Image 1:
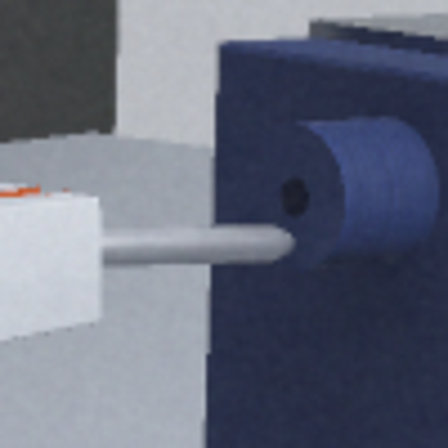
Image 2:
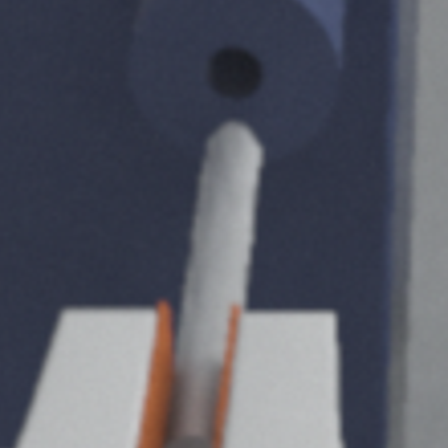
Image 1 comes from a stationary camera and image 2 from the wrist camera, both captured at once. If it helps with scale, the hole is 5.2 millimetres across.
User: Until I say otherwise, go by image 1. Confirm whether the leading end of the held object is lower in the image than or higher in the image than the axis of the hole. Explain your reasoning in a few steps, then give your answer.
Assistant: Tip at (285, 243), hole at (294, 197)
Gap along the axis ≈ 1.2 mm
Pushed straight in, it lands at (292, 242)
Its miss has a component of 45.1 px toward the bottom of the picture
Scale that way ≈ 7.94 px/mm
Offset = 45.1 / 7.94 = 5.7 mm
Final answer: Lower

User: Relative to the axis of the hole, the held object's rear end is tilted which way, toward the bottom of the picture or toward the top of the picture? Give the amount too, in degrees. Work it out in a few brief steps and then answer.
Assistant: Tip at (285, 243)
30 mm back along its center line: (105, 247)
If it were straight, that would be at (103, 259)
The difference has a component of 12.1 px toward the top of the picture
At about 8.27 px/mm, that's 12.1 / 8.27 = 1.5 mm
Its rear end leans asin(1.5 / 30) = 3° that way, so its tip points toward the bottom of the picture
Final answer: Up, 3°

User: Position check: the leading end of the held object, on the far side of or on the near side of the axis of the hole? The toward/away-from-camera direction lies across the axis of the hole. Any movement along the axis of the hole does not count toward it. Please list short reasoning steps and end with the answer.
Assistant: Image 1: tip at (285, 243), hole at (294, 197)
Image 2: tip at (234, 137), hole at (234, 73)
Let g be the gap along the axis, d the offset away from image 1's camera, and s the offset downward in image 1
s ≈ 5.7 mm
In image 1 it looks 1.6 mm out along the axis: 0.73 g + 0.68 d = 1.6
In image 2 it looks 0.8 mm across the axis (right is positive): -0.95 d + 0.33 s = 0.8
Solving: g = 1.1 mm, d = 1.1 mm
Final answer: Far side

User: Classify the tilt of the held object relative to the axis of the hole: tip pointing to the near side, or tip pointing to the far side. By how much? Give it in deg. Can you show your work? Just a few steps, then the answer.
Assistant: If it were straight, the held object would be seen about 47° from end-on
It's seen about 46° from end-on
Its rear end leans 47 - 46 = 1° to the near side, so its tip points to the far side
Final answer: Far side, 1°
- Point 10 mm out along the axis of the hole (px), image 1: (235, 201)
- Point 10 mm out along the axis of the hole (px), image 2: (226, 132)
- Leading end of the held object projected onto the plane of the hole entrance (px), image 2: (235, 130)
